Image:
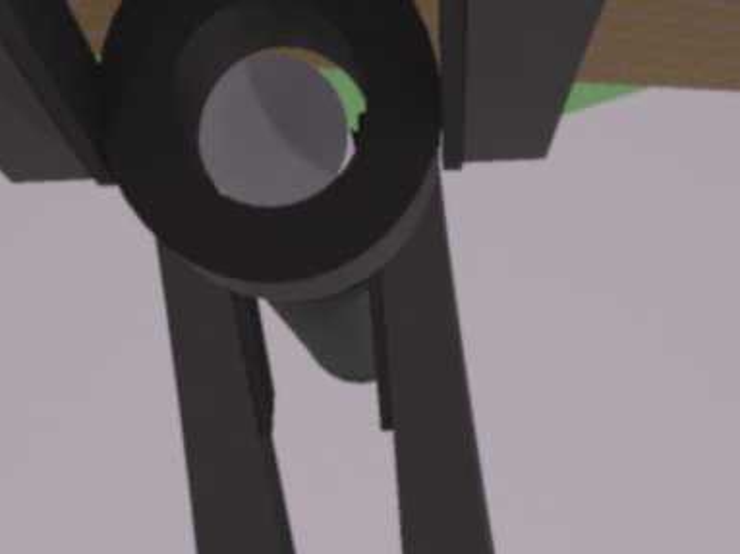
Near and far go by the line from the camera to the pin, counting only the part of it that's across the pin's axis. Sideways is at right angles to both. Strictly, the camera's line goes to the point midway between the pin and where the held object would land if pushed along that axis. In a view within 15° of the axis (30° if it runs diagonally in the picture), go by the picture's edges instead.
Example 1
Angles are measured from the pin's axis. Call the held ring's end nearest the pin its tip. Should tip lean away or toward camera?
toward
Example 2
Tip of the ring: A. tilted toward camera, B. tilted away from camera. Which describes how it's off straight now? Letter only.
B
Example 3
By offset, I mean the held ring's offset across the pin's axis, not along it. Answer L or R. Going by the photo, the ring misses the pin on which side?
R
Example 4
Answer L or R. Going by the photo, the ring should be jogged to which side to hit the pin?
L
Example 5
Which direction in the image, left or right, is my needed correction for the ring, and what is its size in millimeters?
Left, 0.9 mm
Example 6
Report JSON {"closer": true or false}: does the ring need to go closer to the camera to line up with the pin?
{"closer": false}
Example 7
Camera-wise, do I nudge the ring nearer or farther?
farther
